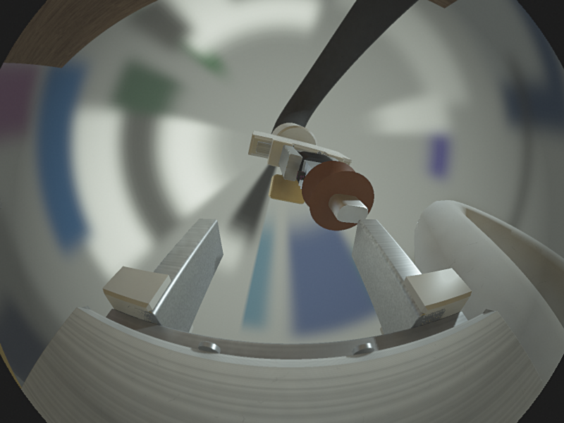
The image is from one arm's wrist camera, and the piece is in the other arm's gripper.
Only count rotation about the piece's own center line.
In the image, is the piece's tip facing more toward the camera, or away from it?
toward
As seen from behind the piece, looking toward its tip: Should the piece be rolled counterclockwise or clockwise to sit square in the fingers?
counterclockwise
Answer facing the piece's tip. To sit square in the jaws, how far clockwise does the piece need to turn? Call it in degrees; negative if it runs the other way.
4
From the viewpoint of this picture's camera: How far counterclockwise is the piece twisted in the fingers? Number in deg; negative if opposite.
4
